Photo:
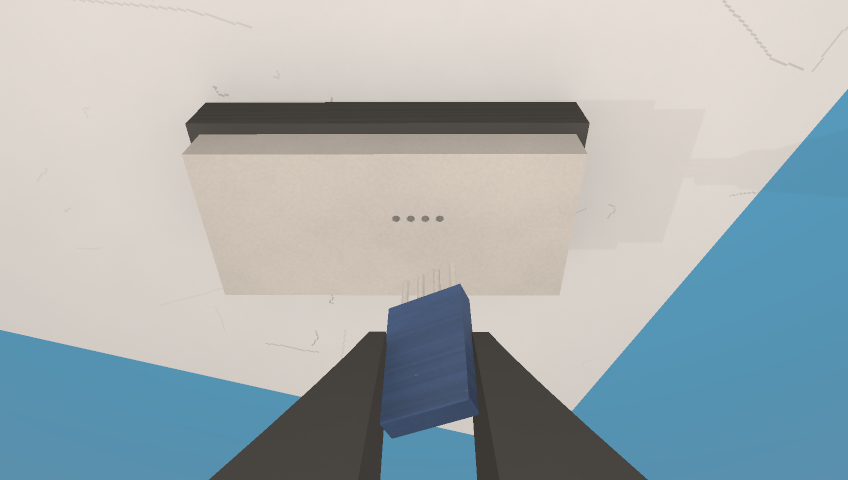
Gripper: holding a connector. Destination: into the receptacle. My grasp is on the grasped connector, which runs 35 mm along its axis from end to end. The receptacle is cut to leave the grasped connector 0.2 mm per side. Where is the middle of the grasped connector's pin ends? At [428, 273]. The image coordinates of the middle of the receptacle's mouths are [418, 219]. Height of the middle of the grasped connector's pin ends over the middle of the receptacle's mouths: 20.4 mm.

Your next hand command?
Turn the connector 25° clockwise, as seen from its rear end. Move the connector 2.6 mm left. Then push it straight in.
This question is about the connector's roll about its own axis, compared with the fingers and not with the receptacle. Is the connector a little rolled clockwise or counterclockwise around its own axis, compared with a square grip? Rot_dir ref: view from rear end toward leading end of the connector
Counterclockwise
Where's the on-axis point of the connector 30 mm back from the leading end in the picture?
[428, 392]
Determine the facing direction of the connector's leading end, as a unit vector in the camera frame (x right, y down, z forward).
[0.01, -0.58, 0.81]
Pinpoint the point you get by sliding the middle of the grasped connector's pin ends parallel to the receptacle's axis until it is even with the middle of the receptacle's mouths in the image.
[428, 218]
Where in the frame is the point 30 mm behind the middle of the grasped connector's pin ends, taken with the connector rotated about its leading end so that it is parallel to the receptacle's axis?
[428, 392]
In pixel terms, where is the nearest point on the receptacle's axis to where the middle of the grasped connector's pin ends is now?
[416, 273]
